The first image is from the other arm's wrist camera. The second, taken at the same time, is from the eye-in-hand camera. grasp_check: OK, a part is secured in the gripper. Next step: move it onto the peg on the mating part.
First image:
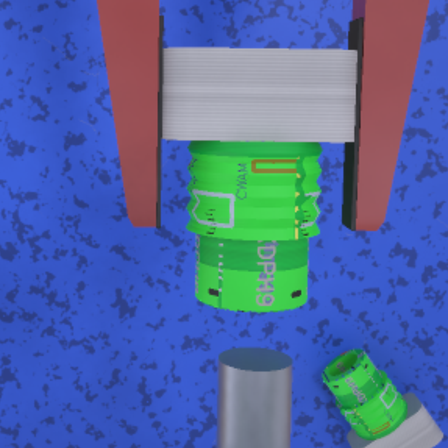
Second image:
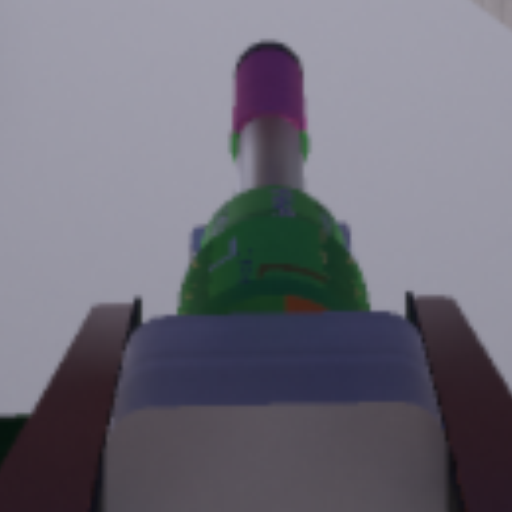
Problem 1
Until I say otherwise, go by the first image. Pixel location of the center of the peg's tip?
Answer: (255, 358)

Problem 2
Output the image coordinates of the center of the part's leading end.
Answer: (250, 298)

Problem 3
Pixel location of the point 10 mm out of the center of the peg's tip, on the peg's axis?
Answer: (256, 296)

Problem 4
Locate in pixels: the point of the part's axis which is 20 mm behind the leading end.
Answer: (253, 180)

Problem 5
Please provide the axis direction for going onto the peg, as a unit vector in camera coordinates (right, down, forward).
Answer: [-0.01, 1.00, 0.09]

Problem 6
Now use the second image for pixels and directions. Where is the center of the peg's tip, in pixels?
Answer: (271, 306)

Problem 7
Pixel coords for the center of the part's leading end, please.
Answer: (272, 256)

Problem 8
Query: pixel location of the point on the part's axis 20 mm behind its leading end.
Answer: (274, 351)

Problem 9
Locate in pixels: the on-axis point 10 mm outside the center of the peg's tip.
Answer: (272, 351)

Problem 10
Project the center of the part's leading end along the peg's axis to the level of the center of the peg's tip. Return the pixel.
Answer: (272, 229)

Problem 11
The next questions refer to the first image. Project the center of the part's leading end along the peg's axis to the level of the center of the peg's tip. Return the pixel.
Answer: (249, 338)

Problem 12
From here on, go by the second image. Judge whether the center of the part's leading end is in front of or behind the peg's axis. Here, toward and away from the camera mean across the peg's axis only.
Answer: In front

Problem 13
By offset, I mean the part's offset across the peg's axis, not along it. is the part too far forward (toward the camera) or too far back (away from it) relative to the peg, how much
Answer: too far forward, 11 mm
